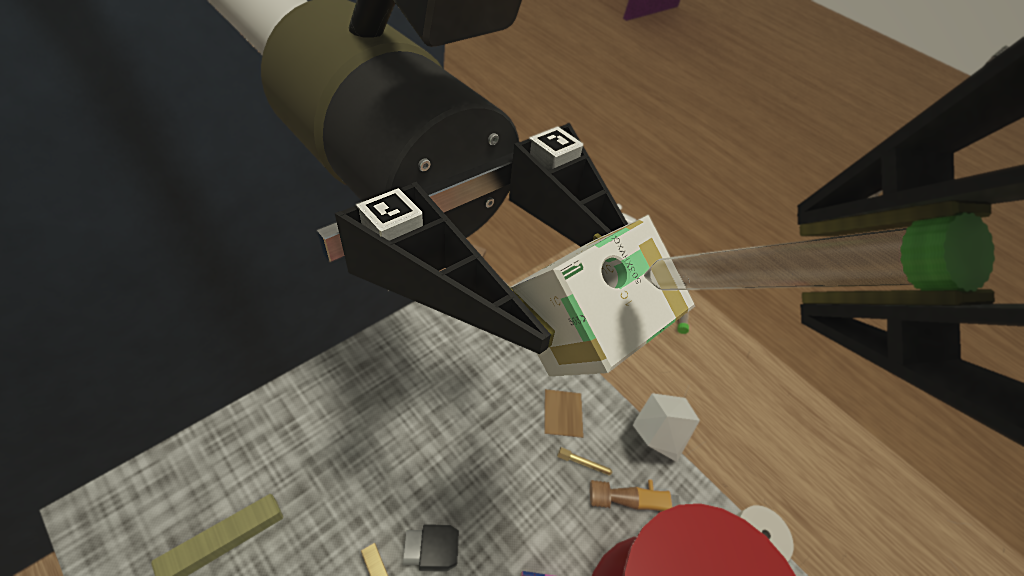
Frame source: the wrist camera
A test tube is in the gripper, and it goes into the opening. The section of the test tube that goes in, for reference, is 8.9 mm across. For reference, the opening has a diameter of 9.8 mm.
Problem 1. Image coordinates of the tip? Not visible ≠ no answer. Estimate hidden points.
(647, 275)
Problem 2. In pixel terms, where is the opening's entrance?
(615, 272)
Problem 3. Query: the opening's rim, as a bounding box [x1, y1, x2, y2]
[602, 257, 628, 287]
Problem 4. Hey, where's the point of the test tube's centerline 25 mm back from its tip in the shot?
(707, 271)
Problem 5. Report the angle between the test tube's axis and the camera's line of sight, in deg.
34°
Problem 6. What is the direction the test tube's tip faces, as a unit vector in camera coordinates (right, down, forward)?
[-0.32, 0.02, 0.95]
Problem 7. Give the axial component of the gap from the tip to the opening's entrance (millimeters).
12 mm
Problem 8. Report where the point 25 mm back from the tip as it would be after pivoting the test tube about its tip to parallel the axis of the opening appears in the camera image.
(716, 254)
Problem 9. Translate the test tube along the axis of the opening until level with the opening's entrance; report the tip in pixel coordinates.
(621, 283)
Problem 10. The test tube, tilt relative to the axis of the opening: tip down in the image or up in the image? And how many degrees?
Up, 7°
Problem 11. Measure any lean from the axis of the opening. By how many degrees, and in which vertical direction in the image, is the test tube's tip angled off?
7° up
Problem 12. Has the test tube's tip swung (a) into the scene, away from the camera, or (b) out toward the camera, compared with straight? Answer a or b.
a
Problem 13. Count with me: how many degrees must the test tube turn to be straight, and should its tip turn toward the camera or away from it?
10 degrees, toward the camera.
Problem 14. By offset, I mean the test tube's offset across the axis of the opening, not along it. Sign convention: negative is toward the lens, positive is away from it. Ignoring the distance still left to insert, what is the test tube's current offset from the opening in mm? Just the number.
1
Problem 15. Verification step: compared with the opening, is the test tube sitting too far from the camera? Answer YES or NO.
YES
